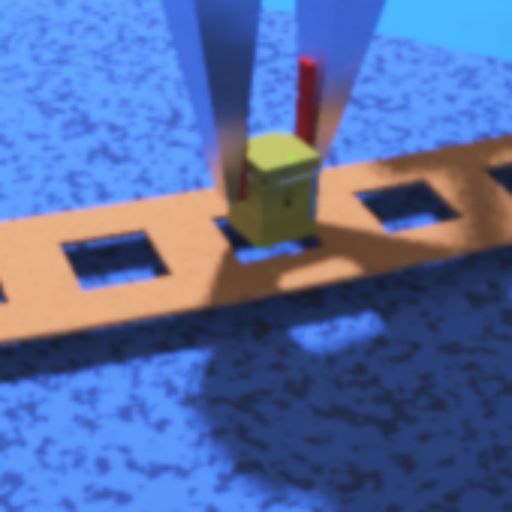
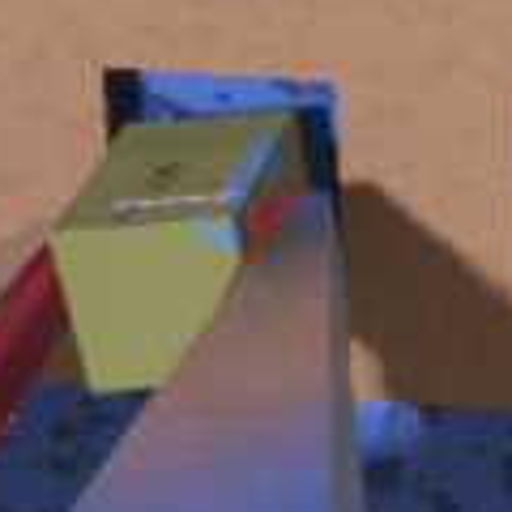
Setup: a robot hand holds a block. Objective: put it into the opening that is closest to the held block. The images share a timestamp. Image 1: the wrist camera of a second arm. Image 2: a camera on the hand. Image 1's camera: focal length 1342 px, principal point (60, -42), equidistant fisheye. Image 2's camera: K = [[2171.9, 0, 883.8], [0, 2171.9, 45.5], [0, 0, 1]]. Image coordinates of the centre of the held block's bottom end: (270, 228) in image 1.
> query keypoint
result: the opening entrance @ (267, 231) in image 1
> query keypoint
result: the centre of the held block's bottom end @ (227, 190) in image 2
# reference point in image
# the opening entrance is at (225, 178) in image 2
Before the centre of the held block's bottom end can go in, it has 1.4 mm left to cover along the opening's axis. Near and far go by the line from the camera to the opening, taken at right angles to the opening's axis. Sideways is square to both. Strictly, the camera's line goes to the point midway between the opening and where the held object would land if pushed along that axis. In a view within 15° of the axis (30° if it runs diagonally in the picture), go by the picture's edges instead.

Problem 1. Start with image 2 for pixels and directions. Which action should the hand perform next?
Roll the block 9° clockwise, as seen from its back end. Then guide it straight in.
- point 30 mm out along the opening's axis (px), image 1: (272, 125)
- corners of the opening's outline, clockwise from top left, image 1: (209, 217), (290, 203), (326, 246), (242, 262)
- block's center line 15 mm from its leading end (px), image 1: (273, 175)
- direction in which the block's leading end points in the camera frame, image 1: [0.02, 0.94, 0.34]
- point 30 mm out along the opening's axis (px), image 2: (131, 339)
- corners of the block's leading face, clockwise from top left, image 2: (126, 122), (293, 108), (325, 256), (163, 270)
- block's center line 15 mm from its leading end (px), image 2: (184, 266)
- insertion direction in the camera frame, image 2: [-0.01, -0.40, 0.92]
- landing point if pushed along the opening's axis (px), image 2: (231, 184)
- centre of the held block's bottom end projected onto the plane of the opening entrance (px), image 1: (270, 232)
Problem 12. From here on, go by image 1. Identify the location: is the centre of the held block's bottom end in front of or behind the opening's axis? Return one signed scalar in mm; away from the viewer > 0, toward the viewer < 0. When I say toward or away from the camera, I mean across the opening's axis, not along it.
-0.3
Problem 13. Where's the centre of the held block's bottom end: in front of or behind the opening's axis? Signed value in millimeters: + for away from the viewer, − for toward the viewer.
-0.3
